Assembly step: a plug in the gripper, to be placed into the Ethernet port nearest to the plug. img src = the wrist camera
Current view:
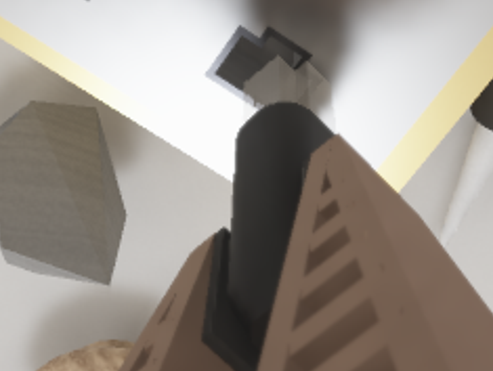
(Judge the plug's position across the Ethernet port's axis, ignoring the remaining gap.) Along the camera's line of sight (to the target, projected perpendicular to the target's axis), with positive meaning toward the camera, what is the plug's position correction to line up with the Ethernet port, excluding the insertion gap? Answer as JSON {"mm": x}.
{"mm": 2}

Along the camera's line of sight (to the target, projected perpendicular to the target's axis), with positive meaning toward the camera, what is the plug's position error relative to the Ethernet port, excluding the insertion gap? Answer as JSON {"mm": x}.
{"mm": -2}

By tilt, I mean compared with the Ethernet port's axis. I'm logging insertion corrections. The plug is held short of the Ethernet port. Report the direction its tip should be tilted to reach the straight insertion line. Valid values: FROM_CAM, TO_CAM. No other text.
FROM_CAM

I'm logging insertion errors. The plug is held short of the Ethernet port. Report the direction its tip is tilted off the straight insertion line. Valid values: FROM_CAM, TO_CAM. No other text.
TO_CAM

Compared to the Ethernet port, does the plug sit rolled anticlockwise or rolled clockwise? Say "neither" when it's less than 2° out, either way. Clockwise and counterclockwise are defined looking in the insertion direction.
Clockwise

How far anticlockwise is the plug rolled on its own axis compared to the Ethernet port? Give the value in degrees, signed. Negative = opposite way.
-13

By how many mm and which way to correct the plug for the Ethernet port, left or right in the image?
4 mm left

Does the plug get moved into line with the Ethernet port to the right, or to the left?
left

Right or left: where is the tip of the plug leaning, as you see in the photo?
left

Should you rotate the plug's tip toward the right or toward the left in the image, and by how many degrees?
Toward the right, 2°
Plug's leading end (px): (289, 95)
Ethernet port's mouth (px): (263, 77)
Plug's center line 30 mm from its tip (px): (293, 212)
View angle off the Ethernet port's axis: 21°
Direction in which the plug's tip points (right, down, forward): [-0.02, -0.52, 0.85]
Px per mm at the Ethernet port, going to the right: 7.1
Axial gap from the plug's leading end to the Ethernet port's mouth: 1 mm
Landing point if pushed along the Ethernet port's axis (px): (289, 93)
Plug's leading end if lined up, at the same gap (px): (263, 79)
